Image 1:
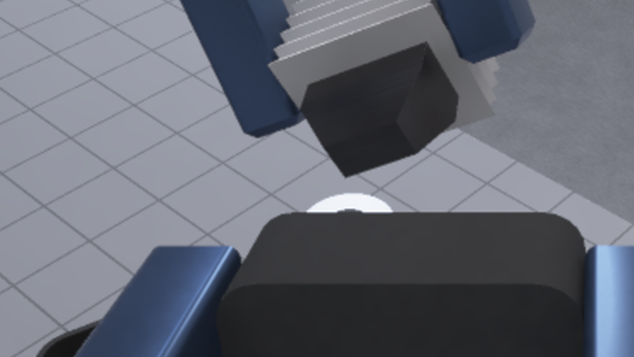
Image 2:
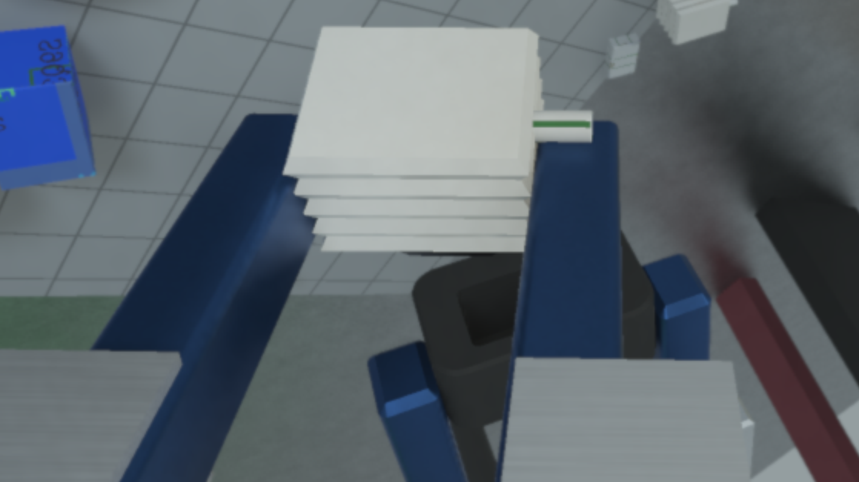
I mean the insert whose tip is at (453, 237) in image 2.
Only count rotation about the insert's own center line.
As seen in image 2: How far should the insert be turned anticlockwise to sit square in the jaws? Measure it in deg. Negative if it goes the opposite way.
0
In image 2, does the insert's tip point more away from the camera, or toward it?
Away
